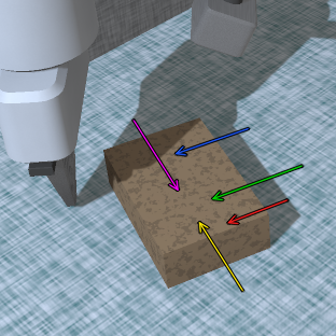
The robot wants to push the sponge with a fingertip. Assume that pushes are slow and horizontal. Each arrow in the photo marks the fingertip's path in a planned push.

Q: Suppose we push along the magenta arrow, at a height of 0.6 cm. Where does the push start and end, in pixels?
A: From [133, 120] to [177, 189]

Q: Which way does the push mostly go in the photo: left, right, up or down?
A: down

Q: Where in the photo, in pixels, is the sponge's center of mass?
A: [184, 197]

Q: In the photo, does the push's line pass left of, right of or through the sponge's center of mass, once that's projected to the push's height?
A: Through it

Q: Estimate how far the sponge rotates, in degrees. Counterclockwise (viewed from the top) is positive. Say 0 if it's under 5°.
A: 0
